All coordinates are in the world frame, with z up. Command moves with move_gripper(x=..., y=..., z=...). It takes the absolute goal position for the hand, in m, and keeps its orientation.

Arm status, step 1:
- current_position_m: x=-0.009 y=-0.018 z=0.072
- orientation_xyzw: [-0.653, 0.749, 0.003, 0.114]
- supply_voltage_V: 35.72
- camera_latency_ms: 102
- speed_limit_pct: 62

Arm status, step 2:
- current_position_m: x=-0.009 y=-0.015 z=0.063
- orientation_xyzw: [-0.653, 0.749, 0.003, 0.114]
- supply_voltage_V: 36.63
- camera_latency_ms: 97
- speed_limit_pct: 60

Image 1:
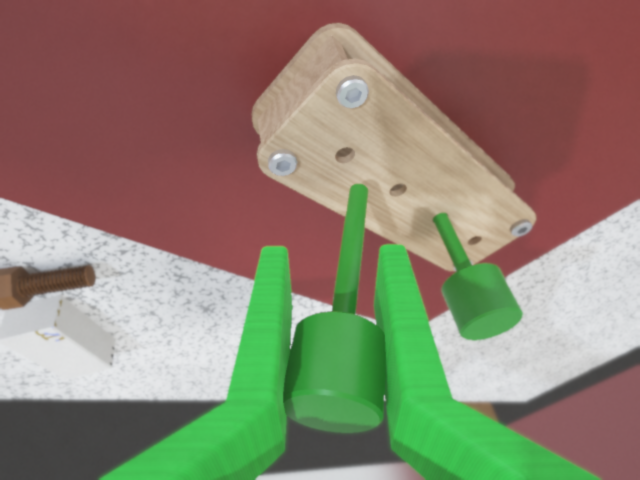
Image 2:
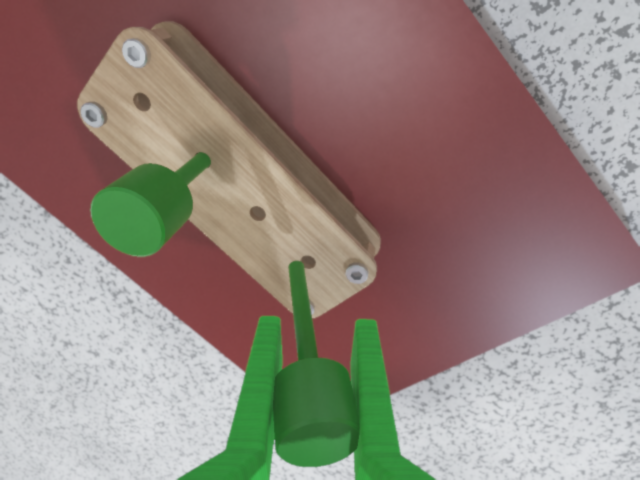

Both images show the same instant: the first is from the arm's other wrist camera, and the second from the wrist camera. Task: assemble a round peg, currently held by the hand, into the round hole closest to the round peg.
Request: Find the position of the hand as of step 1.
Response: x=-0.009 y=-0.018 z=0.072

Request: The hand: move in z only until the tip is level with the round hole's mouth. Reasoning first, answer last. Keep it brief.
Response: Now at x=-0.009 y=-0.015 z=0.063
Move by x=0.000 y=0.000 z=-0.008
x: -0.009 + 0.000 = -0.009
y: -0.015 + 0.000 = -0.015
z: 0.063 - 0.008 = 0.055
So: move_gripper(x=-0.009, y=-0.015, z=0.055)

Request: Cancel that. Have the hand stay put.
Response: move_gripper(x=-0.009, y=-0.015, z=0.063)
